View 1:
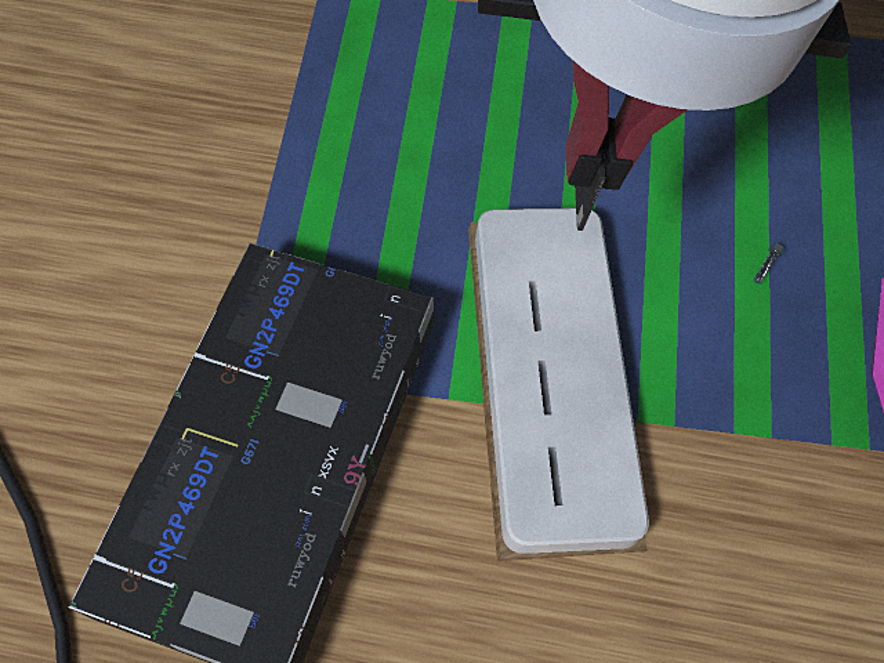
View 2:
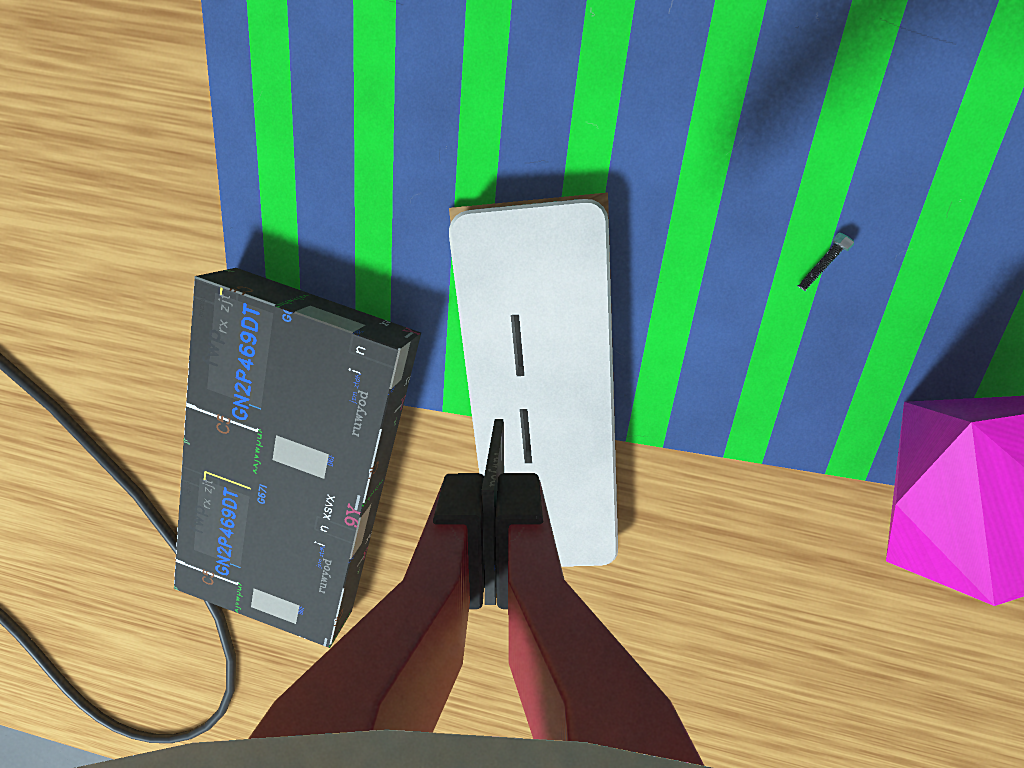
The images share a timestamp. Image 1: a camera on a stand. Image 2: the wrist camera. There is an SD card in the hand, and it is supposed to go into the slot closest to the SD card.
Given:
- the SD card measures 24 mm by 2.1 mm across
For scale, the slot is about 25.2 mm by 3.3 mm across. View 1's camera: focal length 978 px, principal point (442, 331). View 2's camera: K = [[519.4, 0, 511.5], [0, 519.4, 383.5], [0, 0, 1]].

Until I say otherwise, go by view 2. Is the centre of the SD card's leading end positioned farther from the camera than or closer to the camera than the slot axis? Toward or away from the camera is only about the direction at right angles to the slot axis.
farther
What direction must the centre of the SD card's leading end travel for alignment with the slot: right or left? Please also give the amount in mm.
3 mm left
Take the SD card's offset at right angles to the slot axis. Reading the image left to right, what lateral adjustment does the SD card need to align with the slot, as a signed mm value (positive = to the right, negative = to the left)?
-3 mm
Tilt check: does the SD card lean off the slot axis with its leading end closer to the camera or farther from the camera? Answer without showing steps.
farther
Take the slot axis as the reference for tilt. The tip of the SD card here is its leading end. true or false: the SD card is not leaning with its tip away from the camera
false
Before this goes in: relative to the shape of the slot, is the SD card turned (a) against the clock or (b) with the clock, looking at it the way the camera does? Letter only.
b
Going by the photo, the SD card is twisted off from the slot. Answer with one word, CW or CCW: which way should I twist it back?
CCW
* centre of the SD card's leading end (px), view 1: (578, 203)
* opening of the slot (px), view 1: (535, 305)
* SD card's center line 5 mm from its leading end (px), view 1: (581, 195)
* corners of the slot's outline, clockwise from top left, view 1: (528, 281), (535, 280), (541, 331), (534, 331)
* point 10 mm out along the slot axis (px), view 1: (538, 295)
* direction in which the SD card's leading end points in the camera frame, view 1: [-0.11, 0.46, 0.88]
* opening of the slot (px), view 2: (517, 346)
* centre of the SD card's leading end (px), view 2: (499, 466)
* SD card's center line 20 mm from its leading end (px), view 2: (493, 513)
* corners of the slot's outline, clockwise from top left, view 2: (510, 314), (519, 314), (524, 376), (516, 376)
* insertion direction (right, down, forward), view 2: [0.08, -0.34, 0.94]
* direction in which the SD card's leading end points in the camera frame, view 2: [0.04, -0.32, 0.95]
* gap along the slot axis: 89 mm
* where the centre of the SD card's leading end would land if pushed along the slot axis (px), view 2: (521, 356)
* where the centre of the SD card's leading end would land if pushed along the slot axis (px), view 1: (539, 314)
